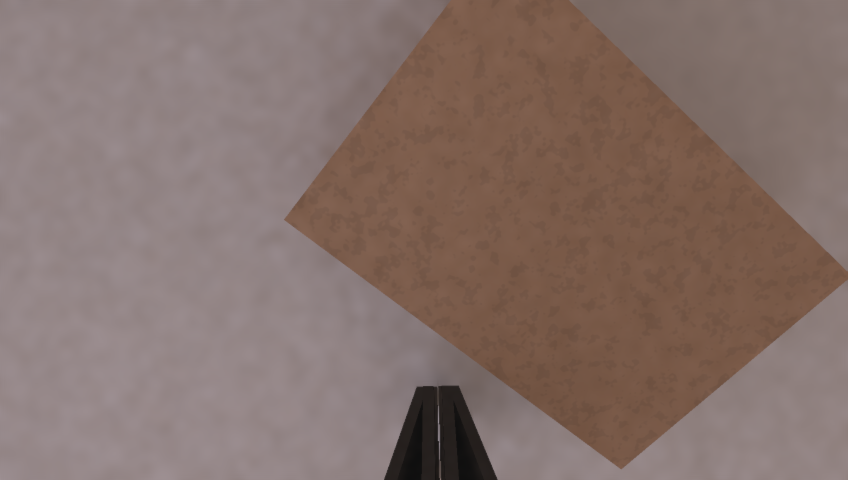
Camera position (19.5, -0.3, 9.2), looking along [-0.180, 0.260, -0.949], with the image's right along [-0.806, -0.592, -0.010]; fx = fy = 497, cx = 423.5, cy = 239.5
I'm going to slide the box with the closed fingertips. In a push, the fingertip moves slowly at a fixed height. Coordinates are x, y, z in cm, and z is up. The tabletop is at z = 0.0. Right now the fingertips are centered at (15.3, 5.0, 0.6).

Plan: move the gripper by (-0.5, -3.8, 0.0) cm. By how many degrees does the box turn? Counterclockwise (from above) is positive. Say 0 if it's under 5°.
27
